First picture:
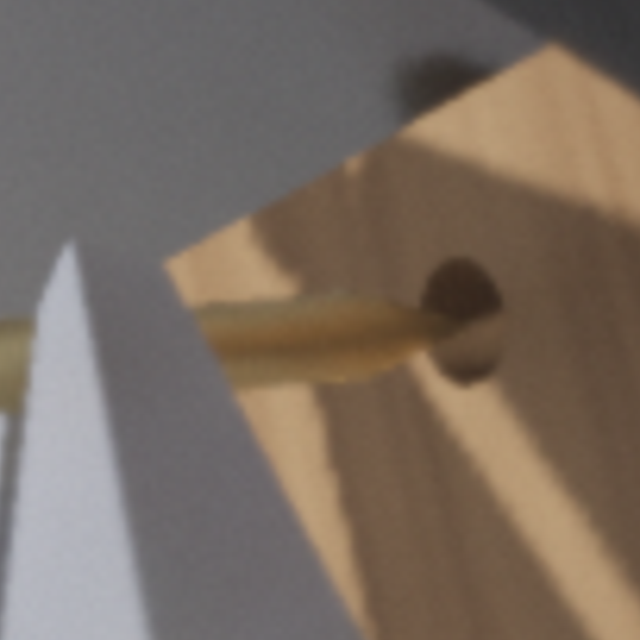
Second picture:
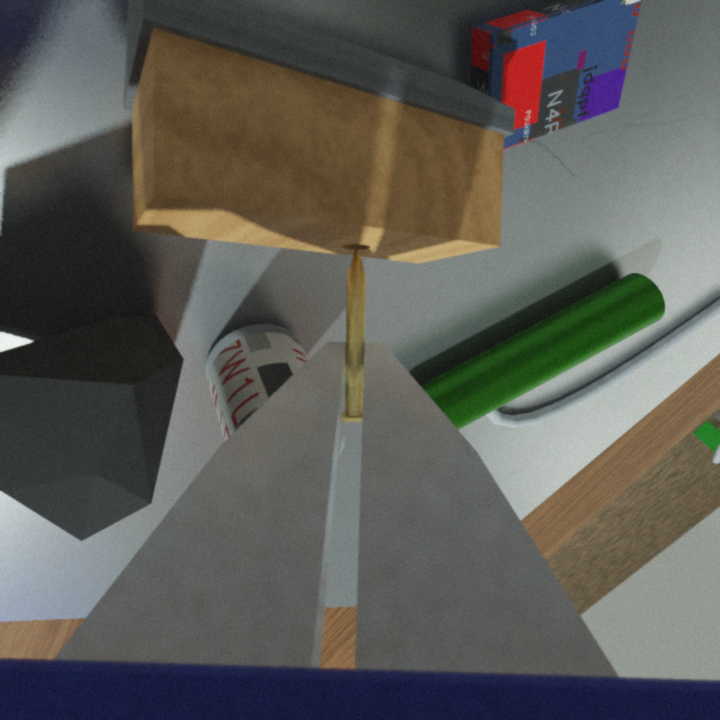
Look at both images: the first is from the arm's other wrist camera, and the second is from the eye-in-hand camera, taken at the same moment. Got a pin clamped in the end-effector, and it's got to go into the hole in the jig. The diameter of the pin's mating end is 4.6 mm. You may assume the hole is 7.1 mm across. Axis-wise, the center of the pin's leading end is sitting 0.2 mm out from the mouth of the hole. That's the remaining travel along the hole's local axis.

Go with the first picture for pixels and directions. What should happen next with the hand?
It's lined up and straight, so push it straight in.
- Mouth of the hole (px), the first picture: (461, 322)
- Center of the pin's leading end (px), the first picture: (459, 326)
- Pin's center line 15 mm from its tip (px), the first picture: (238, 345)
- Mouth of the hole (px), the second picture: (356, 246)
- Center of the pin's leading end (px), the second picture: (356, 247)
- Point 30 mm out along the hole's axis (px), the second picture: (354, 371)
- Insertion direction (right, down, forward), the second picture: [0.02, -1.00, -0.05]
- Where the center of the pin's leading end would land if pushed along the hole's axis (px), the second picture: (356, 246)
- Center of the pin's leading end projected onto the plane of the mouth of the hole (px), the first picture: (462, 326)
